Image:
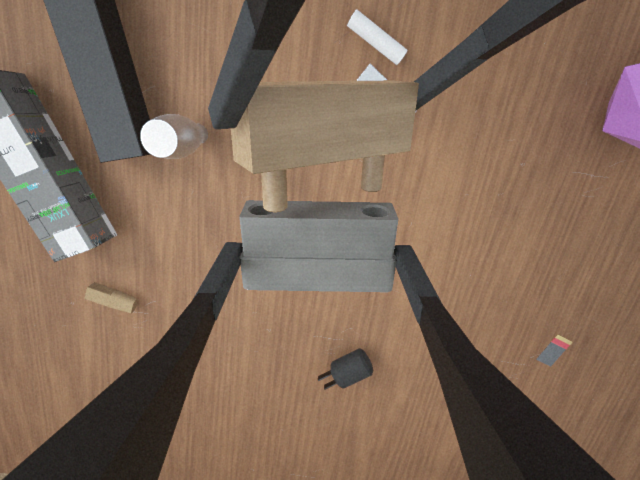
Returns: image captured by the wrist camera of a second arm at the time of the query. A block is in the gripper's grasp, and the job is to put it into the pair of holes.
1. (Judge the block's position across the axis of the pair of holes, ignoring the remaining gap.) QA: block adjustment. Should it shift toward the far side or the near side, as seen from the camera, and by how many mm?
Near side, 2.0 mm

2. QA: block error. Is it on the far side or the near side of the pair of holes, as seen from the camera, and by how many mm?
Far side, 2.0 mm

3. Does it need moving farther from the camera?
No.

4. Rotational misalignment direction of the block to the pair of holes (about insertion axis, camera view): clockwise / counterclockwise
counterclockwise

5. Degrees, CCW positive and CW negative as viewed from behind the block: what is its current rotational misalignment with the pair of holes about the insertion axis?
32°

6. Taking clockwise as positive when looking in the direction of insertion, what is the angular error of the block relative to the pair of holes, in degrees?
-32°

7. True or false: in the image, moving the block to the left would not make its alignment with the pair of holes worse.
True

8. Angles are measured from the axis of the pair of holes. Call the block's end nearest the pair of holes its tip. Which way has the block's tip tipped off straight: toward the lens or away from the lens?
Toward the lens, by 4°.

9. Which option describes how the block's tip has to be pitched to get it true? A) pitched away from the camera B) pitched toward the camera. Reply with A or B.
A

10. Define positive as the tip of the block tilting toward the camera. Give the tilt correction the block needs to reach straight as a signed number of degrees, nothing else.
-4
